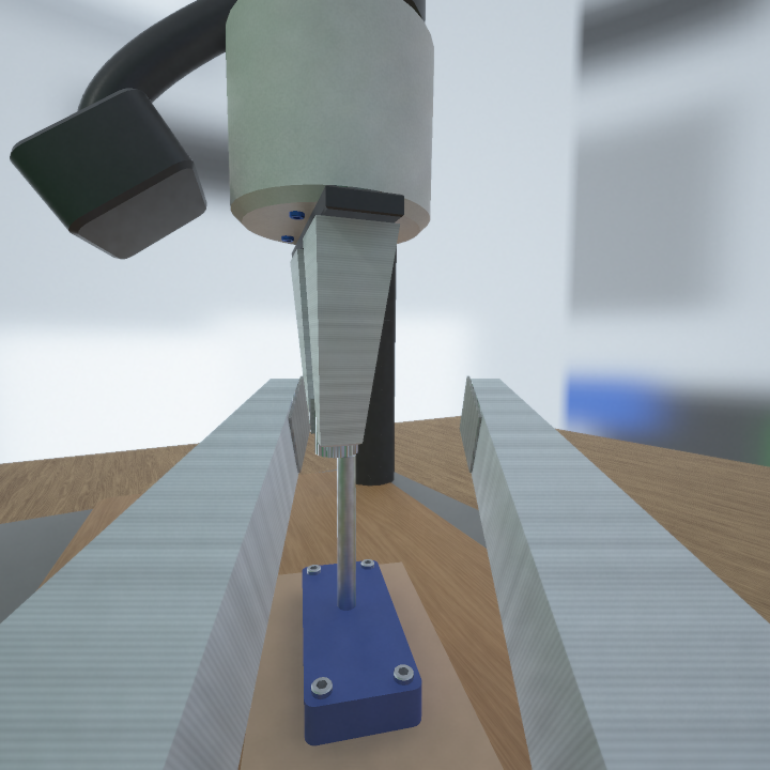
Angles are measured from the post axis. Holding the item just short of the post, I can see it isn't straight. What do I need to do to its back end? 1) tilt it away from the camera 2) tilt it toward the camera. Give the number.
1
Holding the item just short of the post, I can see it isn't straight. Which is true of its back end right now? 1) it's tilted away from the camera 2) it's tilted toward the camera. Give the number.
2
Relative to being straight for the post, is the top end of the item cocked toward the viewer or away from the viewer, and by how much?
Toward the viewer, 2°
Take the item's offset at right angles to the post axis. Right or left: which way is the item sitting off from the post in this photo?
left
